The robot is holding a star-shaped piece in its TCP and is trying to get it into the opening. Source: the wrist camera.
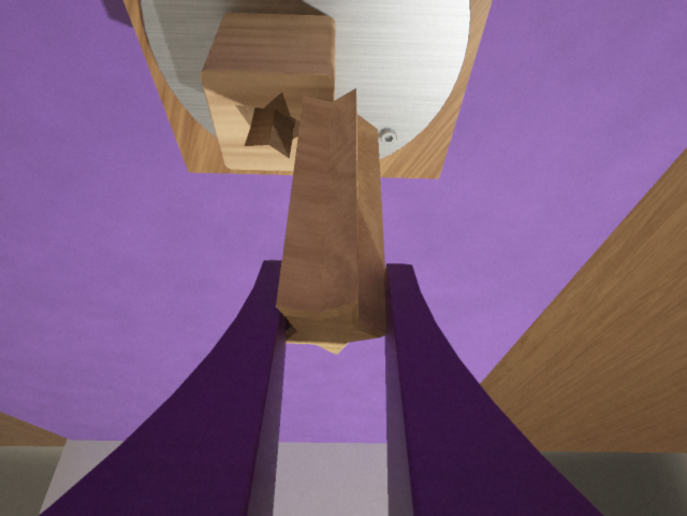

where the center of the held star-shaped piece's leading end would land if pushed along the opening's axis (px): (336, 113)
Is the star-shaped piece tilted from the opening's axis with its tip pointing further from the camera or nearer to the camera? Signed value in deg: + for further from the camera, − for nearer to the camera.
0
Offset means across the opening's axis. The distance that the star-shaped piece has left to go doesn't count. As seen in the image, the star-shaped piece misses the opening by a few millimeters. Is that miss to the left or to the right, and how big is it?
To the right, 15.7 mm
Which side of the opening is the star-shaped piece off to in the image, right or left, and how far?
Right, 15.7 mm
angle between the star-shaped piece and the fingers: 0°
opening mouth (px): (273, 127)
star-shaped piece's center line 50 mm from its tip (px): (328, 293)
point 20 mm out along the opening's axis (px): (264, 180)
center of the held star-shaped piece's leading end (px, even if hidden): (336, 120)
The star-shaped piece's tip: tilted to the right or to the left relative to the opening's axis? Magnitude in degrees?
right, 1°
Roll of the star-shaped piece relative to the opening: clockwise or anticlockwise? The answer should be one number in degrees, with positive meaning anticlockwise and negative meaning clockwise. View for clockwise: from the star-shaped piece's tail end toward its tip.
-7
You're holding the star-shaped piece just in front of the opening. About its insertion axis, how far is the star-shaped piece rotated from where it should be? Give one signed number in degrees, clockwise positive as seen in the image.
+7°
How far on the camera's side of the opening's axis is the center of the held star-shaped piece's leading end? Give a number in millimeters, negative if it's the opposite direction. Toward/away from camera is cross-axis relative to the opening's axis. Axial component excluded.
7.0
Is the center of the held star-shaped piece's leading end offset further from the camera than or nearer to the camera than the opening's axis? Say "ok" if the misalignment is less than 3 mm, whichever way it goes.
nearer
